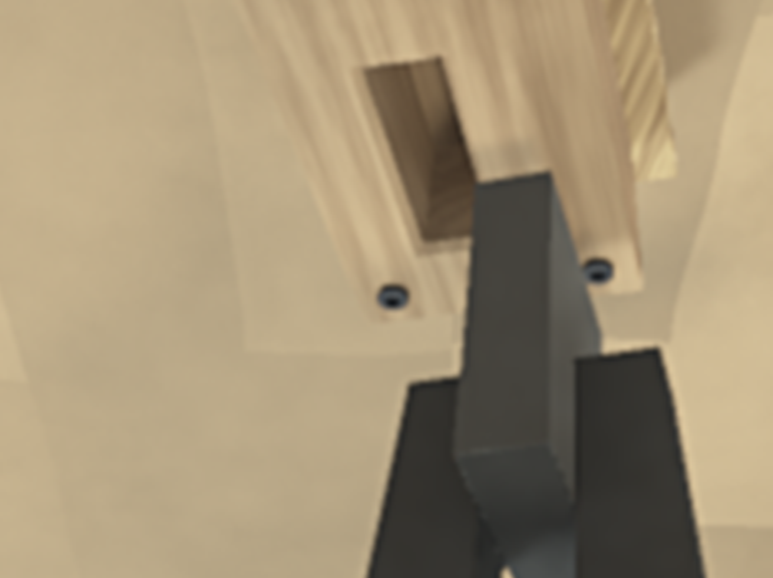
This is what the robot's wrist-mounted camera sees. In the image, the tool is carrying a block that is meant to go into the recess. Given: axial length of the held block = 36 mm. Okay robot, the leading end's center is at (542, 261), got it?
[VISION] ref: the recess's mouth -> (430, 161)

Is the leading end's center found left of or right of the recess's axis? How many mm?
15 mm right
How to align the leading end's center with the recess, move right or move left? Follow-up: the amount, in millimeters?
15 mm left
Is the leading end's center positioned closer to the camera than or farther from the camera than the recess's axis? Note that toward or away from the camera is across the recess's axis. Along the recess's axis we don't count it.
farther
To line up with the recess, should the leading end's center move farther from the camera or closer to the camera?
closer
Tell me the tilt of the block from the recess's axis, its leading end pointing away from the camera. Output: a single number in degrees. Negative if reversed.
-1
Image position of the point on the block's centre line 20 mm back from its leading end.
(540, 400)
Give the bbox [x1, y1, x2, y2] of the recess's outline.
[359, 62, 494, 250]
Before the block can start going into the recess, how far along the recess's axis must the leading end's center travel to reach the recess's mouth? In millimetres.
12 mm
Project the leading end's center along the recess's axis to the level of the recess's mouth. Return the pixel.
(543, 194)
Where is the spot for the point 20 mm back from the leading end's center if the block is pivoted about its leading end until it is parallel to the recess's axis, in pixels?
(539, 398)
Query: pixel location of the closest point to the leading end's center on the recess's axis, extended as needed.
(421, 227)
